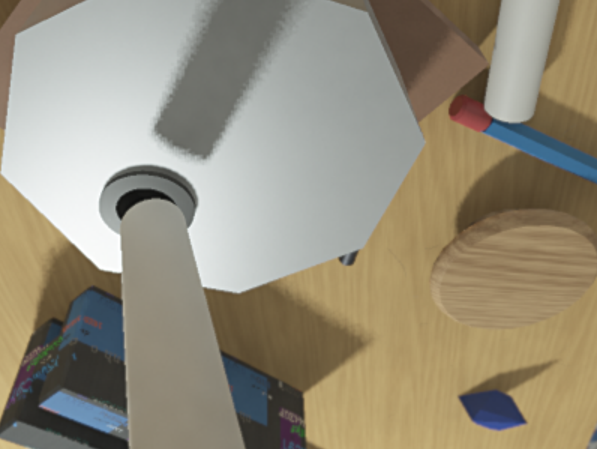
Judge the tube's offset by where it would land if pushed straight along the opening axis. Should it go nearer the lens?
No

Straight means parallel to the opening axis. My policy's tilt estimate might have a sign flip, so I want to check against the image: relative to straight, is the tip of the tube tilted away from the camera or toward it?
The tip is tilted away from the camera.

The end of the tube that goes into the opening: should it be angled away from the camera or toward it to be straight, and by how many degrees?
Toward the camera, 20°

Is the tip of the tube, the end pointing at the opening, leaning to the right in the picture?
No

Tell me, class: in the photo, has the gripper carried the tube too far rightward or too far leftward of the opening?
It has carried it too far rightward.

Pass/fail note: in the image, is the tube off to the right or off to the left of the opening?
Off to the right

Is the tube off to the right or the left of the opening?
It's off to the right.
